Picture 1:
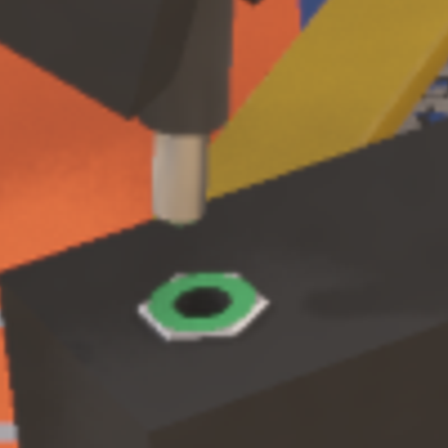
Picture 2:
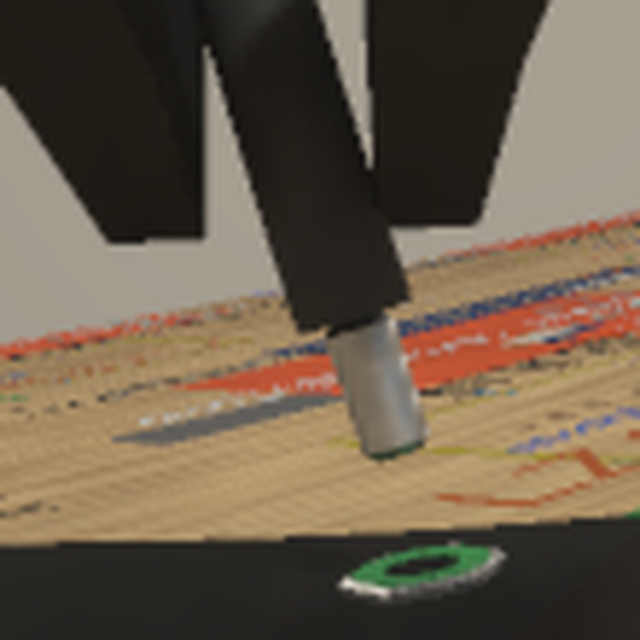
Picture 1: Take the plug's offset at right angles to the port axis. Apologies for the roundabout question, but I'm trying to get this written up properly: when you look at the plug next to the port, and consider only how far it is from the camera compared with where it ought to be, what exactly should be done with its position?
Move it closer to the camera
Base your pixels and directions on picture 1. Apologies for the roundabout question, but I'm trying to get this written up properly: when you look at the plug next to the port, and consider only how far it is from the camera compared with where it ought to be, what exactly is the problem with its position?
It's too far from the camera
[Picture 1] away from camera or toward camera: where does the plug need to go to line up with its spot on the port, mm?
toward camera, 1 mm
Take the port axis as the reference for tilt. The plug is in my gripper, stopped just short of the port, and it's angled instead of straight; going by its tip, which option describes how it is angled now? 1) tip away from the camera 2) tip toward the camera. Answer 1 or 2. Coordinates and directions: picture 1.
2
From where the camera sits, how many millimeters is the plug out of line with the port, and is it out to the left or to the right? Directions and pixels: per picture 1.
2 mm, to the left
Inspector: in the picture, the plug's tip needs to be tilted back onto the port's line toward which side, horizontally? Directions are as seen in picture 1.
Right
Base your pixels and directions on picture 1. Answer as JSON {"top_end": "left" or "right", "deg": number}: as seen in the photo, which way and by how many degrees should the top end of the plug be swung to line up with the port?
{"top_end": "left", "deg": 8}
